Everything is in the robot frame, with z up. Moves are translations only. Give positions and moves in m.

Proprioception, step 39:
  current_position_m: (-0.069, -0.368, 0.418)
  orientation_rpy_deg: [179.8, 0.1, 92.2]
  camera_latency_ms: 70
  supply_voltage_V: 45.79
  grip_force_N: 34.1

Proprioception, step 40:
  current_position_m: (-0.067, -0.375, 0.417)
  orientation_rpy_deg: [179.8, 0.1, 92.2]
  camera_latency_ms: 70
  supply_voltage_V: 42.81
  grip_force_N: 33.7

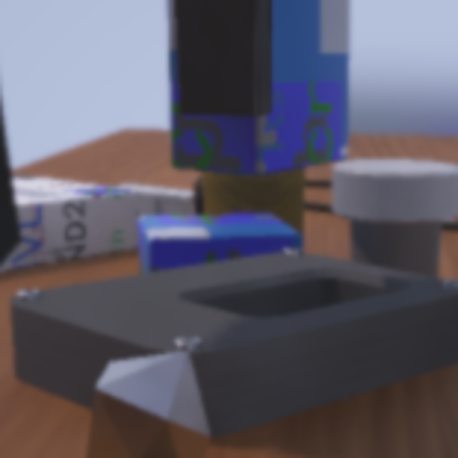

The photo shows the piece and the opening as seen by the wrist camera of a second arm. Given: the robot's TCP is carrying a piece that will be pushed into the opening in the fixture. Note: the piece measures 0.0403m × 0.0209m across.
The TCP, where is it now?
(-0.067, -0.375, 0.417)
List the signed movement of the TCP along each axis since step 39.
(0.002, -0.007, -0.001)
